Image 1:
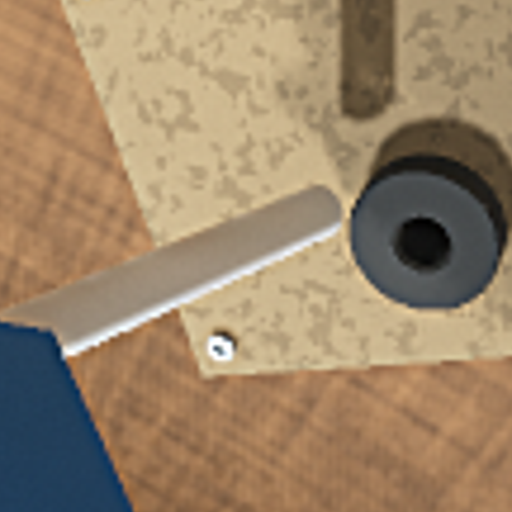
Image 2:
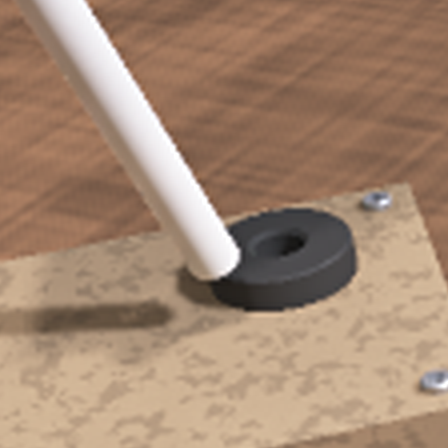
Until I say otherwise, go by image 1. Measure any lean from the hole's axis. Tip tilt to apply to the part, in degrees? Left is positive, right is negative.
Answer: +19°
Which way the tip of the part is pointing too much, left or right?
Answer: It points too much to the right.
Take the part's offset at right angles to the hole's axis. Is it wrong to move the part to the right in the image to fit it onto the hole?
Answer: No
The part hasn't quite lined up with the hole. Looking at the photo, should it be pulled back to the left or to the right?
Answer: It should be pulled back to the right.
